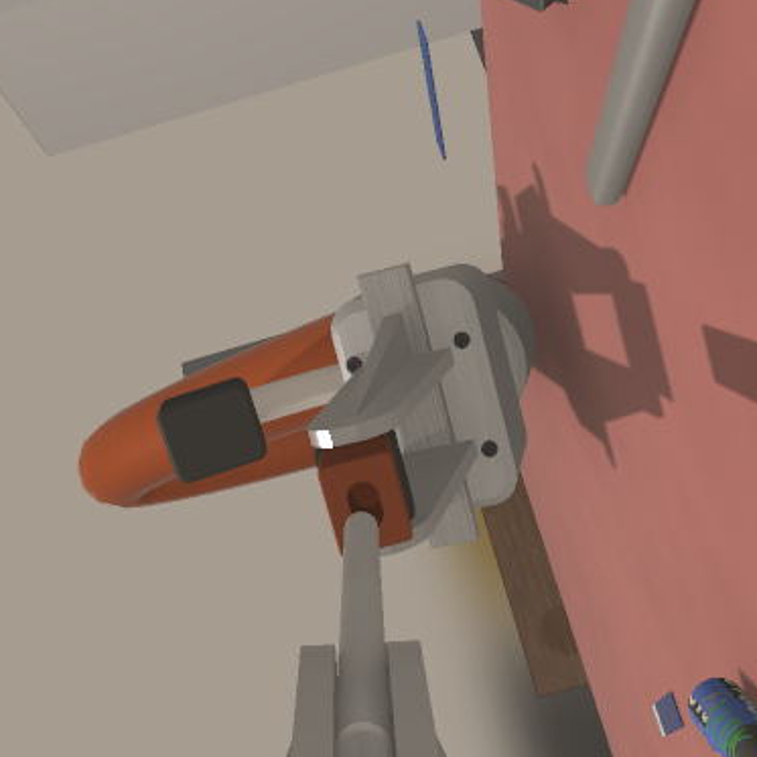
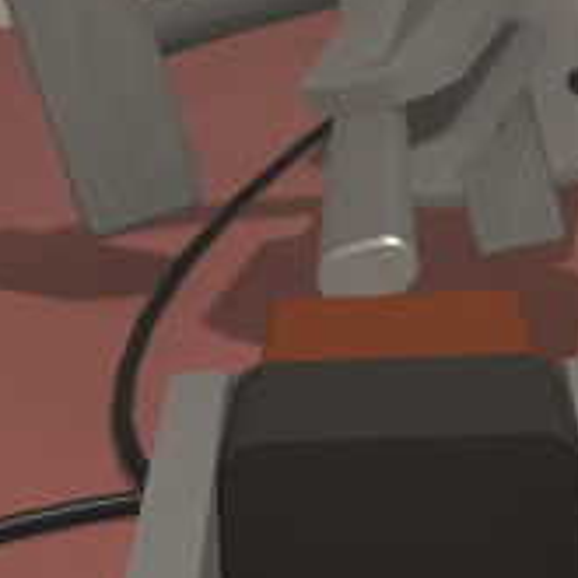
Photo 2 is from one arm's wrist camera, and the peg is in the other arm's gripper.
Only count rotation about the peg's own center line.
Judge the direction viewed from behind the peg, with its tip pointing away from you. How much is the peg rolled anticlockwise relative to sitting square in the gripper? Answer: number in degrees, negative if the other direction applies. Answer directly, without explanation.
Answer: 0
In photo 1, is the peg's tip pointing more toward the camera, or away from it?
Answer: Away
